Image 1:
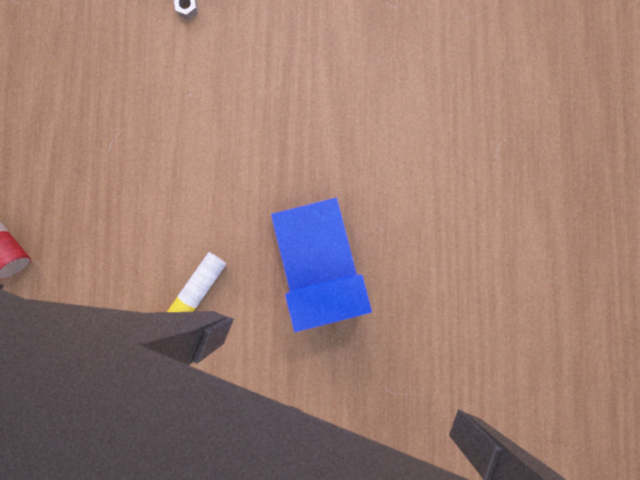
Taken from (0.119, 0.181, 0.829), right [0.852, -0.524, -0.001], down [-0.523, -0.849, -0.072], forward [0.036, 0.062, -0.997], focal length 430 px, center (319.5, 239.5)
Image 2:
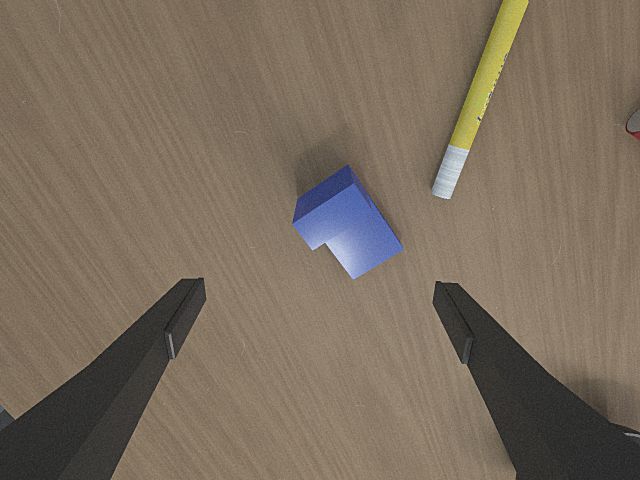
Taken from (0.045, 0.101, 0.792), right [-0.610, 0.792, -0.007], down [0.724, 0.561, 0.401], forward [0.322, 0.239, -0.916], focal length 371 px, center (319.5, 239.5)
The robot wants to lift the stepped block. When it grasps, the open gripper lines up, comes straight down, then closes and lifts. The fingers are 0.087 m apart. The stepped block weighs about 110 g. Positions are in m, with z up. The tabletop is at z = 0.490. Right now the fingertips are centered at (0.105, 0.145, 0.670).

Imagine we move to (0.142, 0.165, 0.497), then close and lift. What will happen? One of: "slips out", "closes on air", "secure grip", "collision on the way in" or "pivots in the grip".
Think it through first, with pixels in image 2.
Open fingertips: (261, 225) and (363, 227)
Their height above the table: 0.007 m
Way in: a finger hits the stepped block at (367, 225).
Answer: collision on the way in
